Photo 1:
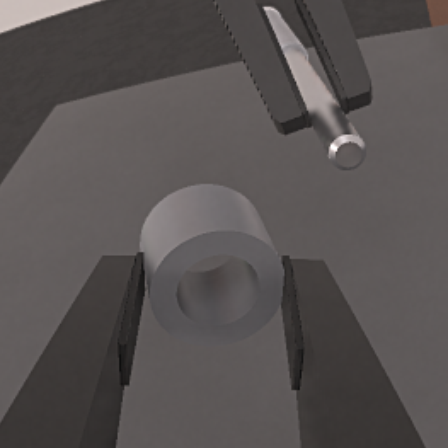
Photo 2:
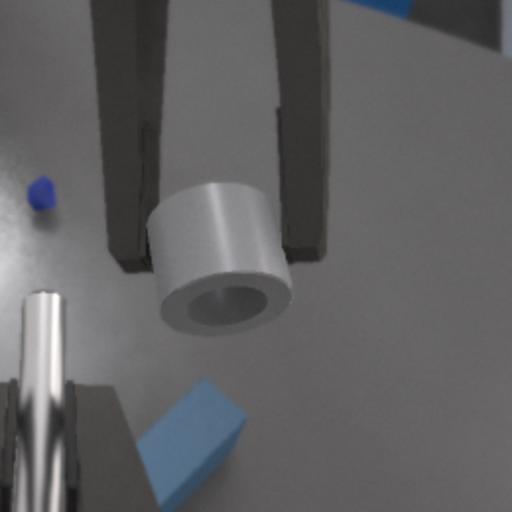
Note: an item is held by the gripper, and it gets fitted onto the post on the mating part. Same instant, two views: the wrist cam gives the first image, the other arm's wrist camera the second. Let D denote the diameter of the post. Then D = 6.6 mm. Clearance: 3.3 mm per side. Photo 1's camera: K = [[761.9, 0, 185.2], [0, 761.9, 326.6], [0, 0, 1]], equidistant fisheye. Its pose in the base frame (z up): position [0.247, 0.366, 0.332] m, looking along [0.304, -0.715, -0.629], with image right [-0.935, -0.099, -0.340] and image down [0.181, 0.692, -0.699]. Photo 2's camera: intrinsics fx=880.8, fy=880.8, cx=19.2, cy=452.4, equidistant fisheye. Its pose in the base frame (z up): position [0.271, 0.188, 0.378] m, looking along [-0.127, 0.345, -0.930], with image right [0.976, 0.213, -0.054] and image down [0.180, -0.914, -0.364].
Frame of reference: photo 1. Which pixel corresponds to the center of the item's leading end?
(201, 239)
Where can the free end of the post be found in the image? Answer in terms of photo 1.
(348, 154)
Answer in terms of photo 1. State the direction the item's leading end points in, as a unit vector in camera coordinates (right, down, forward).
[-0.14, -0.59, 0.80]
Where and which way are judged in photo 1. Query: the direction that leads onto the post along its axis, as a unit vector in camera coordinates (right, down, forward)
[-0.02, -0.55, 0.83]
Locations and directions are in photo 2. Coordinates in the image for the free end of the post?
(44, 296)
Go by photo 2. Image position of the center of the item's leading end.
(227, 306)
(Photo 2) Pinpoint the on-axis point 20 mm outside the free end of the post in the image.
(47, 181)
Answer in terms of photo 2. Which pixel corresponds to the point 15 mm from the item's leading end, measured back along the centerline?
(212, 227)
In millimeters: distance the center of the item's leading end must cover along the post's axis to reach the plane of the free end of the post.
1.5 mm
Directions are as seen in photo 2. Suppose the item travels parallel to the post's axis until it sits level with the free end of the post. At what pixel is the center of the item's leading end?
(227, 315)
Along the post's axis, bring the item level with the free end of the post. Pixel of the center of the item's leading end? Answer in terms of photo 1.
(201, 235)
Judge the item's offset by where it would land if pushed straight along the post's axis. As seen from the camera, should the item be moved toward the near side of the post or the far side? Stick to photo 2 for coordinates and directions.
near
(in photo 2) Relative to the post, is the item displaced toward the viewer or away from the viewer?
Away from the viewer
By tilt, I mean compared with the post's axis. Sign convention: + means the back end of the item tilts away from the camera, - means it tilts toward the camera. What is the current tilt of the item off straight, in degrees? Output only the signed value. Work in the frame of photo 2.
+4.4
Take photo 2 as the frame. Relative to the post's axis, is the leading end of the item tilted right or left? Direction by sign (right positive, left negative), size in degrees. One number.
6.1
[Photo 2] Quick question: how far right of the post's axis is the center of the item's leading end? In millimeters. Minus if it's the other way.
27.9
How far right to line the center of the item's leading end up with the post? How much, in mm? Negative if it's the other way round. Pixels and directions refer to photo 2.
-27.9
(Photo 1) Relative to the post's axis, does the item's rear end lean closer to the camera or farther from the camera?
farther
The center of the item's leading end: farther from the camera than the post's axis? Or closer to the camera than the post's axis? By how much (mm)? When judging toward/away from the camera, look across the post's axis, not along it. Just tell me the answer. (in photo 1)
farther, 6.8 mm
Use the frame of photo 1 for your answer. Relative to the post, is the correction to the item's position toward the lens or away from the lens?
Toward the lens
